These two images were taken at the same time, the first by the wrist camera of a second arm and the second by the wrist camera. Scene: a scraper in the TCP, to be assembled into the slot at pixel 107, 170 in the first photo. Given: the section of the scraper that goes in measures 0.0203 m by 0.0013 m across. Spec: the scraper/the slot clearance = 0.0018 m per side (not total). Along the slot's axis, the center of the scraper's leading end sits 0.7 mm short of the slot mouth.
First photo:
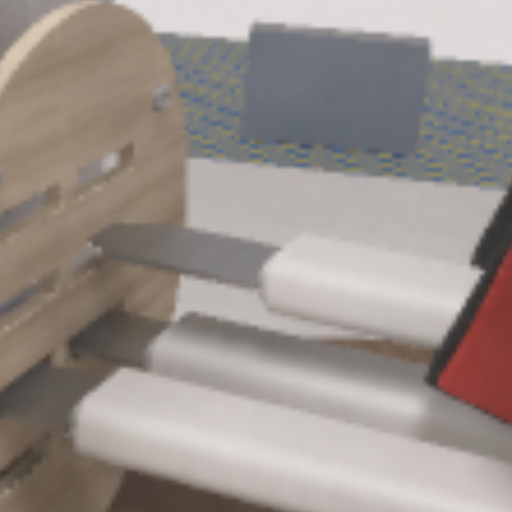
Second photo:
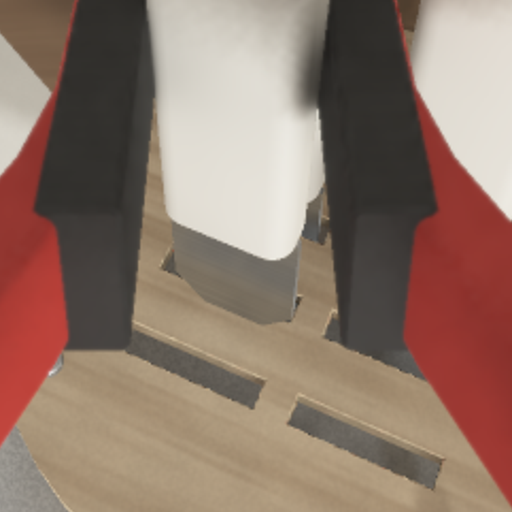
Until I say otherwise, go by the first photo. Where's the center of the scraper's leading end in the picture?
(100, 232)
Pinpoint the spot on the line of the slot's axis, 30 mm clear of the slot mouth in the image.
(267, 201)
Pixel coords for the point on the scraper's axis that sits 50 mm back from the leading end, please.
(373, 290)
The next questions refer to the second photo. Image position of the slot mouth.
(191, 363)
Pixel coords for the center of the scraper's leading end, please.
(234, 311)
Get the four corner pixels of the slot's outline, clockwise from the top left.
(132, 321), (265, 380), (253, 408), (118, 347)
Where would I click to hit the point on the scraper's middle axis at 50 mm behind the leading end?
(235, 156)
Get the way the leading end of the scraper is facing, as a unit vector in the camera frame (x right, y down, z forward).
[0.00, 0.63, 0.78]
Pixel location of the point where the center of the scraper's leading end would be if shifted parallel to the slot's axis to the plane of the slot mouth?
(234, 313)
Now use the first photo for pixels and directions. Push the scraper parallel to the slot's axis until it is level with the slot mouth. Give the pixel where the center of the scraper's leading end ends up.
(96, 231)
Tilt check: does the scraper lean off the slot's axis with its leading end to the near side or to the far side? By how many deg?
0°
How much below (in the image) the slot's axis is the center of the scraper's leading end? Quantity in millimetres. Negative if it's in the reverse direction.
+10.9
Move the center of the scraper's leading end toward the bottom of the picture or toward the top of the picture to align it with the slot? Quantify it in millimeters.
up, 10.9 mm
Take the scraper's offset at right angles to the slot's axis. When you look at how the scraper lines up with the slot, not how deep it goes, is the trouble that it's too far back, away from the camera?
Yes
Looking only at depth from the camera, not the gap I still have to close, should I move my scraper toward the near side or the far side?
Toward the near side.
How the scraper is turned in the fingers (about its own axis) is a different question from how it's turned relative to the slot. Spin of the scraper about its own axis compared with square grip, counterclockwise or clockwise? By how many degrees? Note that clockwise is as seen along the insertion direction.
clockwise, 24°
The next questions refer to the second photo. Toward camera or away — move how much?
8.1 mm toward the camera.
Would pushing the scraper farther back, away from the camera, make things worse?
Yes
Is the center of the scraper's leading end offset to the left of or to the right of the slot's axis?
right
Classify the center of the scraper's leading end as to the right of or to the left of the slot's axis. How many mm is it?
right, 7.3 mm
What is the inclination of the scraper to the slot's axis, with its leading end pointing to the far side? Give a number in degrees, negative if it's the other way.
0
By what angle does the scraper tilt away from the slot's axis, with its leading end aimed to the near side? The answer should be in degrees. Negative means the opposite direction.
0
